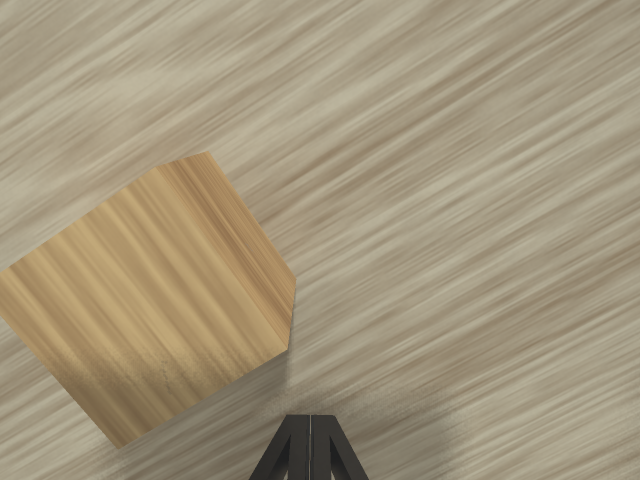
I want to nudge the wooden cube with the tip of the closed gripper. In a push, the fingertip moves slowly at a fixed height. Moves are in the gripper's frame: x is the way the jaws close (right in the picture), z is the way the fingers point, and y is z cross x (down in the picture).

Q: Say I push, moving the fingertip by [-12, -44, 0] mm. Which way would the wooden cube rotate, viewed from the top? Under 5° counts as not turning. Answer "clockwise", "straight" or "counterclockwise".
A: counterclockwise

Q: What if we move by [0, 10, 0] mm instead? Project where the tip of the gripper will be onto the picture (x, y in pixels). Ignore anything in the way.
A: [309, 470]
